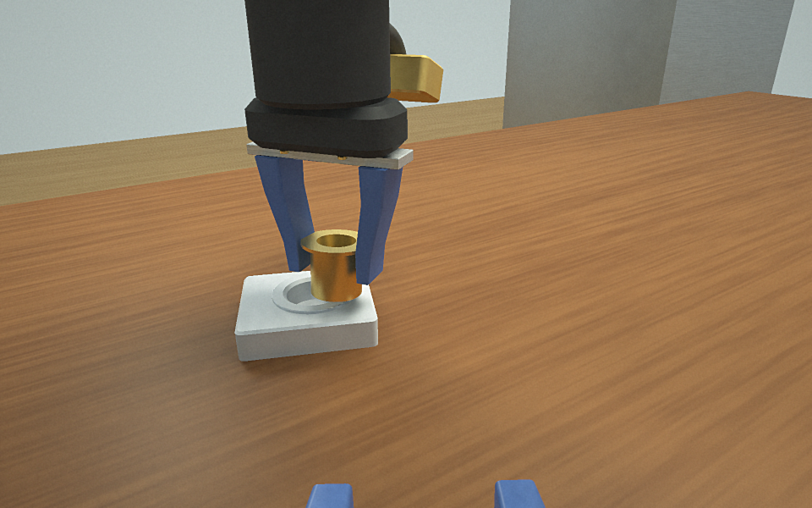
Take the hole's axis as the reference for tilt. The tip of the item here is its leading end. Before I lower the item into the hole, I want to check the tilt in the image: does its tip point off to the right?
No
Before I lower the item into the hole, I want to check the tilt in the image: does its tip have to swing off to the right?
Yes
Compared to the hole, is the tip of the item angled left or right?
Left.
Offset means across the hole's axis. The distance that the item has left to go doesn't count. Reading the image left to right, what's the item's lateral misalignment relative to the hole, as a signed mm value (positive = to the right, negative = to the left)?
+14 mm
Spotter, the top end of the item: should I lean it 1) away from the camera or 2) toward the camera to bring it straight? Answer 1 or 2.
2
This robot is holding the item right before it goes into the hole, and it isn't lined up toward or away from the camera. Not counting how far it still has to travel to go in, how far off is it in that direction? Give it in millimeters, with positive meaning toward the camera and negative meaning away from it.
+12 mm
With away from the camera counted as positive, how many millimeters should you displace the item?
12 mm
